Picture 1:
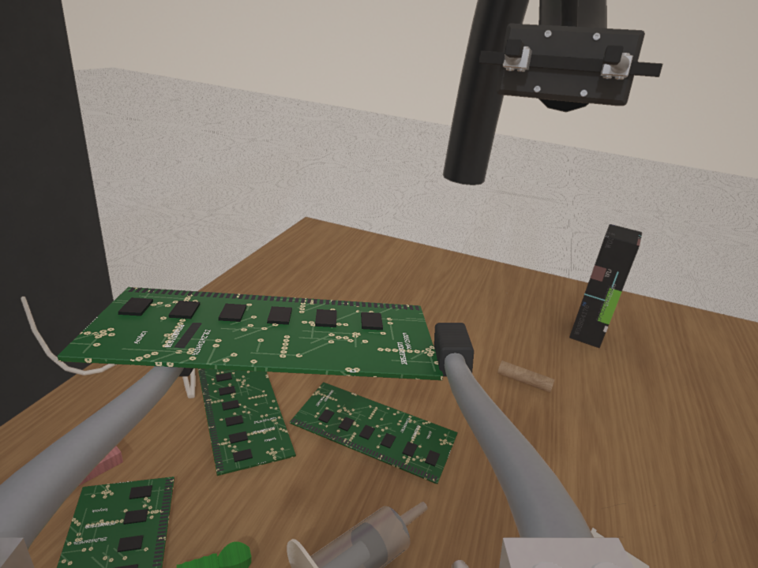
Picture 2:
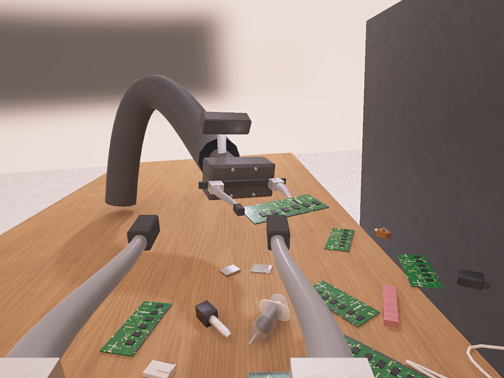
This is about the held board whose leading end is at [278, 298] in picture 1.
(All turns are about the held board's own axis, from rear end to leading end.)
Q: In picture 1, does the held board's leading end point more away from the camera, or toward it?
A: away
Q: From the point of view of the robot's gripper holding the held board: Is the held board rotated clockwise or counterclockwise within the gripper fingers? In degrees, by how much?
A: clockwise, 6°
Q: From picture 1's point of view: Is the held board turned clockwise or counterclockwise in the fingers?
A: clockwise
